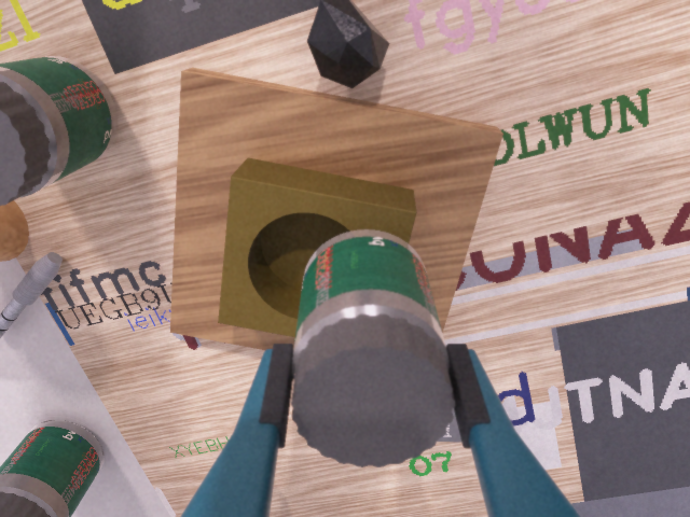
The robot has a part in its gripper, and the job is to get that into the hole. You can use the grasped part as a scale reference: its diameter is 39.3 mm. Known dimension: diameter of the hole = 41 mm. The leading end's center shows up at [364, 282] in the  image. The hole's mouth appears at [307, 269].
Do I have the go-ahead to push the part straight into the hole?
Not yet. Tilt the part's rear end 5 deg left and 3 deg towards the camera, pivoting on its leading end. Move the part 19.4 mm left and 4.4 mm away from the camera. Then push it straight in.
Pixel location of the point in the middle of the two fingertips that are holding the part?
[369, 356]
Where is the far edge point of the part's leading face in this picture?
[354, 326]
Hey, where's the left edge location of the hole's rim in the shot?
[248, 258]
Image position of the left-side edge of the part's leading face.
[310, 274]
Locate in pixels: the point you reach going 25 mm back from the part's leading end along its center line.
[367, 328]
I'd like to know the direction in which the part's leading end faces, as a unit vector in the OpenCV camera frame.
[0.00, -0.48, 0.88]
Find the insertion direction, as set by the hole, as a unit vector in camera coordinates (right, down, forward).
[0.07, -0.43, 0.90]
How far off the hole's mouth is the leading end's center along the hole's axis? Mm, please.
10.1 mm
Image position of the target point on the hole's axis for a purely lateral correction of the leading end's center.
[303, 282]
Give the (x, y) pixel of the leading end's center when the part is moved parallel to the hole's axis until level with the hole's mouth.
[365, 268]
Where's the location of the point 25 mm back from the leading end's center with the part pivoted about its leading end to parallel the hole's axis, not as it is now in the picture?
[361, 323]
